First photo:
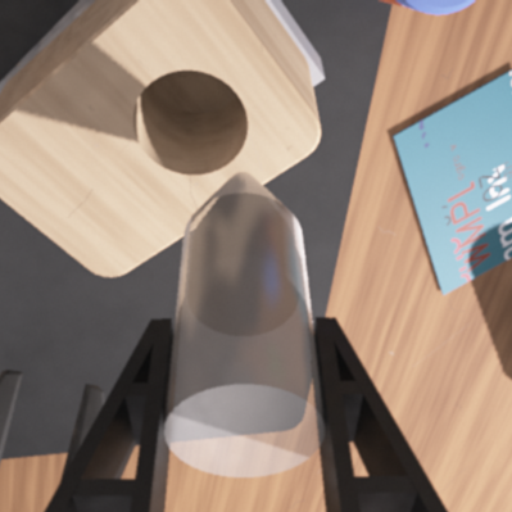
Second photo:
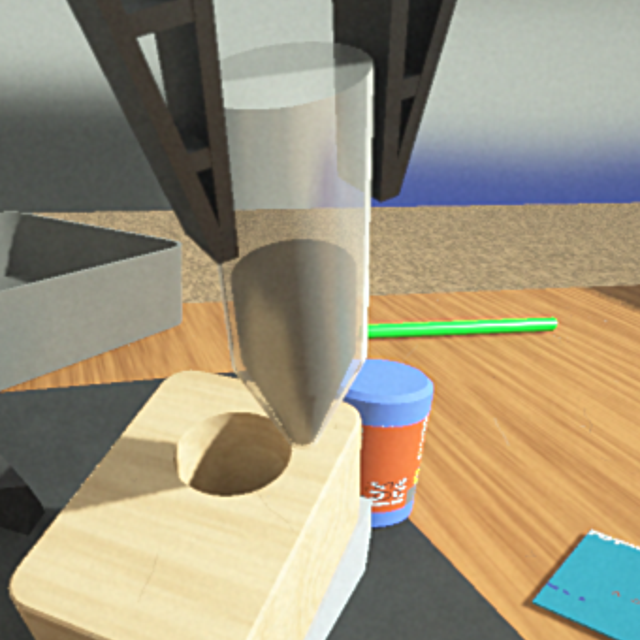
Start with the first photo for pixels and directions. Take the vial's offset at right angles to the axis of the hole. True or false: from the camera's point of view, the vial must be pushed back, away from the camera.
False
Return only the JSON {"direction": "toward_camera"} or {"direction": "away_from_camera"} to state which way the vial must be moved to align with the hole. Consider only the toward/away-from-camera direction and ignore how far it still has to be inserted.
{"direction": "toward_camera"}
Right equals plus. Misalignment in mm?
14 mm
